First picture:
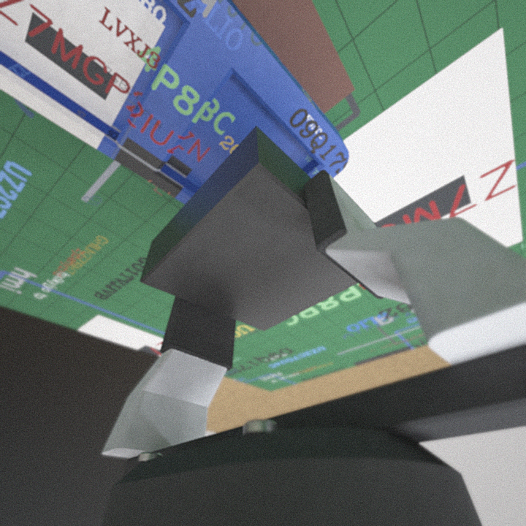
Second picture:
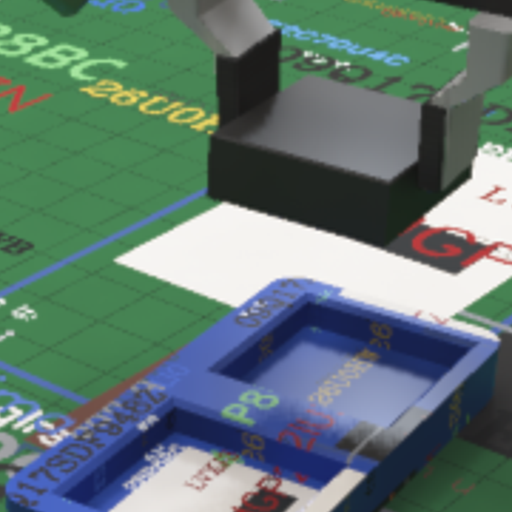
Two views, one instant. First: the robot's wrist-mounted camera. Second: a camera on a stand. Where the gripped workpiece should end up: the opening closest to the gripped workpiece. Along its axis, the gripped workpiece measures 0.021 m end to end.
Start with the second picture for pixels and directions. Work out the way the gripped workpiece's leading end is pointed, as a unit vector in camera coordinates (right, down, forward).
[-0.04, 0.81, 0.59]
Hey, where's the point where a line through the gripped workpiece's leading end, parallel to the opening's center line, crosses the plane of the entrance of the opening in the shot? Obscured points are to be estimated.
(331, 345)
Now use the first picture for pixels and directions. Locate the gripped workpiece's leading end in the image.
(260, 234)
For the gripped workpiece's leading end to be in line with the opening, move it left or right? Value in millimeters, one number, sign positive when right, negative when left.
-8
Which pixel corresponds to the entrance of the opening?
(240, 169)
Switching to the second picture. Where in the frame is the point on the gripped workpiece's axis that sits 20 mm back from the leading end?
(346, 126)
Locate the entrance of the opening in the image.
(345, 356)
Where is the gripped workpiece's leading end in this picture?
(341, 190)
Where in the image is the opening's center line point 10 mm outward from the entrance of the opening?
(346, 327)
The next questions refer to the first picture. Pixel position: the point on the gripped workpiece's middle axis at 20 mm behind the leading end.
(262, 275)
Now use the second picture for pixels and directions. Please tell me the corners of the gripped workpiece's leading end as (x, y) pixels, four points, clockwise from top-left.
(210, 198), (304, 137), (467, 181), (382, 249)
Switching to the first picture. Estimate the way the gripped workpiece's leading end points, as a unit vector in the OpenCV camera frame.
[-0.05, -0.76, 0.65]
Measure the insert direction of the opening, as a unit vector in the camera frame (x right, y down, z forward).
[-0.06, -0.75, 0.66]
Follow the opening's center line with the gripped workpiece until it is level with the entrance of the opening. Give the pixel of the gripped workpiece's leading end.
(255, 165)
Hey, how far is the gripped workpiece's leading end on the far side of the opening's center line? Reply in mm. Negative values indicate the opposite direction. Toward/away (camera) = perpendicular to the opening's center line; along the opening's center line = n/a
-2
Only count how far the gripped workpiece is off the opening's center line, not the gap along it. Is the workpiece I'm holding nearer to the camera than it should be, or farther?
It's nearer than it should be.
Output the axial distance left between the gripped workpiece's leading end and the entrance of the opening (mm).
53 mm
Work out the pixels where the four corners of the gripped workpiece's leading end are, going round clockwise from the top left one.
(256, 128), (363, 230), (262, 292), (155, 239)
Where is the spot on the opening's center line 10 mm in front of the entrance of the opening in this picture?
(240, 180)
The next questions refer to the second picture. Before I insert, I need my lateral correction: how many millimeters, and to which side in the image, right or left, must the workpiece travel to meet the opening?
5 mm, right
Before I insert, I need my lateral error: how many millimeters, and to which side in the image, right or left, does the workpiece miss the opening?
5 mm, left
